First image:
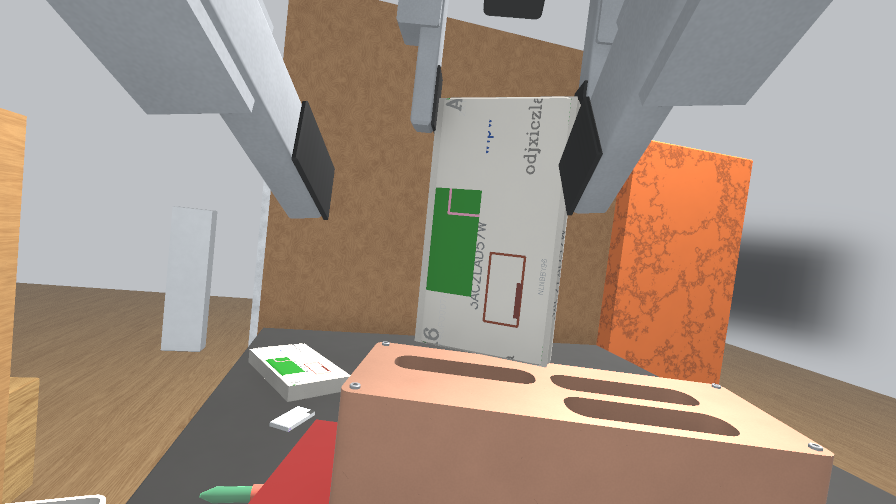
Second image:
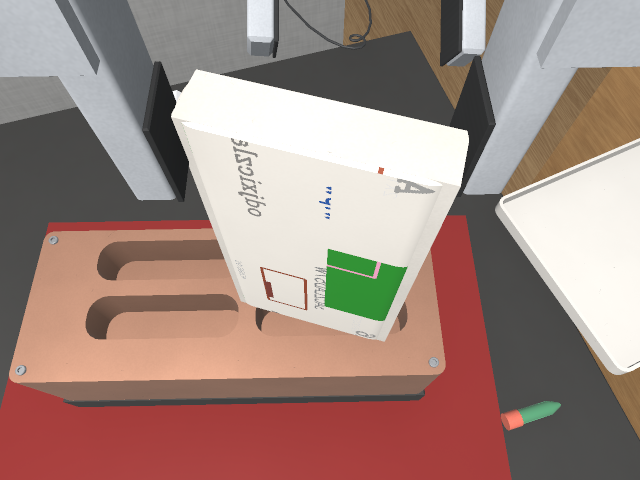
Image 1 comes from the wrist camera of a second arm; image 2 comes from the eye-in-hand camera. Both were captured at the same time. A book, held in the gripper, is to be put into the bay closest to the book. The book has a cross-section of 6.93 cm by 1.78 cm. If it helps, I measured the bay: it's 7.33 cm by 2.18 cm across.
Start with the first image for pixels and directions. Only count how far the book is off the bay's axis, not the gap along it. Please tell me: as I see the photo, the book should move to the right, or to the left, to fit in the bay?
To the left
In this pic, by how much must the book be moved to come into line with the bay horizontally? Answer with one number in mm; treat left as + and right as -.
+8 mm
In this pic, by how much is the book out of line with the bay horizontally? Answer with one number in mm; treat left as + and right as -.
-8 mm
